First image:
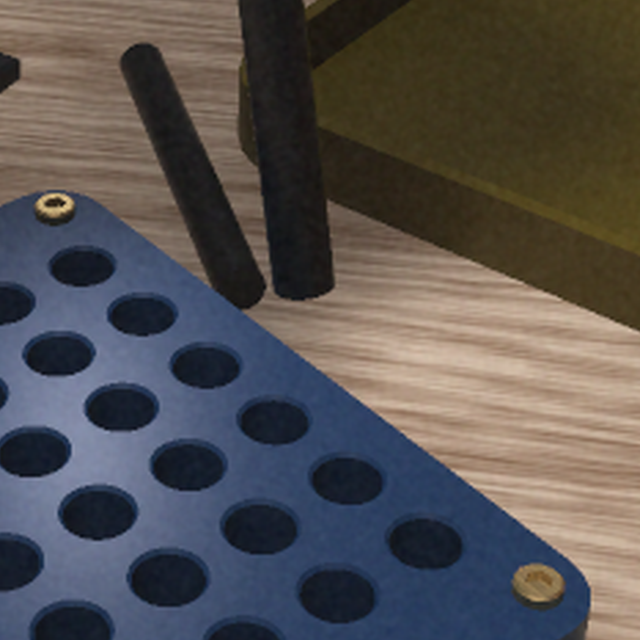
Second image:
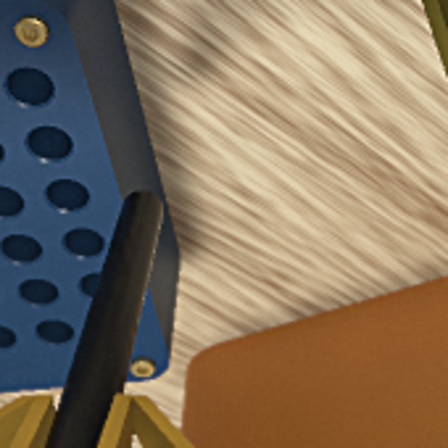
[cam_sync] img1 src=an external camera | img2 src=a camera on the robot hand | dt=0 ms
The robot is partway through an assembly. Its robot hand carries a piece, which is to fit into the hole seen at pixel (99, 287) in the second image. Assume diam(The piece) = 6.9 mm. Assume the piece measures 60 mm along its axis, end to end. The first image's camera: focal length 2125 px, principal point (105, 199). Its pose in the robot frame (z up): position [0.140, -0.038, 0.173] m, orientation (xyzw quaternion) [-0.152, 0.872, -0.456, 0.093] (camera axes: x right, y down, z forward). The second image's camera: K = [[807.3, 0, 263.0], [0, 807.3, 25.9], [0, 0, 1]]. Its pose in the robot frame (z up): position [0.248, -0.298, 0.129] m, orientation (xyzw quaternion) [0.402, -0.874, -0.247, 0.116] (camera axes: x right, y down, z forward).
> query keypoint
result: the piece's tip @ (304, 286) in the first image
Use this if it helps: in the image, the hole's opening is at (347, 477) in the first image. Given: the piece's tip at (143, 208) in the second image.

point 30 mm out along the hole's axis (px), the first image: (361, 236)
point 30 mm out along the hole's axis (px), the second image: (66, 444)
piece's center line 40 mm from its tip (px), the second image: (94, 386)
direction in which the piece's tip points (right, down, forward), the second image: [0.00, -0.31, 0.95]
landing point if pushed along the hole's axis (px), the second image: (146, 190)
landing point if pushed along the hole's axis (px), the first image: (303, 318)
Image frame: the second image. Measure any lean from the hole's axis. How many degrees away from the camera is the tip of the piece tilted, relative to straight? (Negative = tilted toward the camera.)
13°
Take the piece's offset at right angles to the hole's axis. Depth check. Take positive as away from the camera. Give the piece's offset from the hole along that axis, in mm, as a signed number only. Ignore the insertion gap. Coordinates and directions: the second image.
-26.1
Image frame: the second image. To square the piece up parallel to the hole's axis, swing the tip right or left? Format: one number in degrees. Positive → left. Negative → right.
3
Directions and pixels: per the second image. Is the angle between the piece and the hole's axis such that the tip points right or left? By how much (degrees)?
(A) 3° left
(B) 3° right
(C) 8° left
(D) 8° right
B
